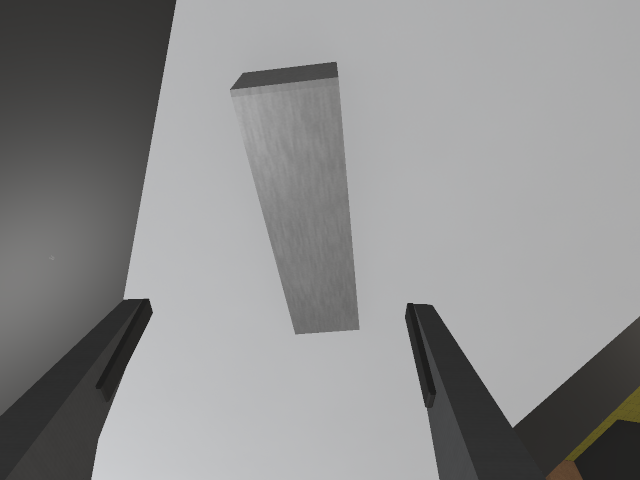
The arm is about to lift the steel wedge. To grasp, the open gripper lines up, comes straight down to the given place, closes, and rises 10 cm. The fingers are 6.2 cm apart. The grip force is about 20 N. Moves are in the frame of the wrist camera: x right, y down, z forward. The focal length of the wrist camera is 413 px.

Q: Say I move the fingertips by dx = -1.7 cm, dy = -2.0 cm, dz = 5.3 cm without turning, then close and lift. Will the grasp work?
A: No.

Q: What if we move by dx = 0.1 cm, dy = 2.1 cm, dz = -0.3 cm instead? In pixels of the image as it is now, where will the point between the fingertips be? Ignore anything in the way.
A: (281, 397)

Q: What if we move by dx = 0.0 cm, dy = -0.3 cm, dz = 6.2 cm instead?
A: (294, 274)
